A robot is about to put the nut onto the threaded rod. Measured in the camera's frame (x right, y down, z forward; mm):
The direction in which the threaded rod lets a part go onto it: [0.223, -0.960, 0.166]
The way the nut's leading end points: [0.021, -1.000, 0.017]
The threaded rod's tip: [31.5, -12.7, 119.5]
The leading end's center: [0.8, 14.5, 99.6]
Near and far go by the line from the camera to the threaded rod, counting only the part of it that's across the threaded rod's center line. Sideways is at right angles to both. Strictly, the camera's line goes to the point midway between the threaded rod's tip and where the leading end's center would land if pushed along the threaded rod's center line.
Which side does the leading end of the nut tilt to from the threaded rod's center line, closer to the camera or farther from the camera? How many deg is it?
closer, 10°
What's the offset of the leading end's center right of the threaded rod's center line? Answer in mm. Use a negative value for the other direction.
-21
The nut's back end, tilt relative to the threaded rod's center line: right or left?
right
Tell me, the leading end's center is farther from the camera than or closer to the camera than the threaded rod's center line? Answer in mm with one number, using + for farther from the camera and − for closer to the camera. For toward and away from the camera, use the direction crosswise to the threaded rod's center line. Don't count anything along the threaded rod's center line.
-17
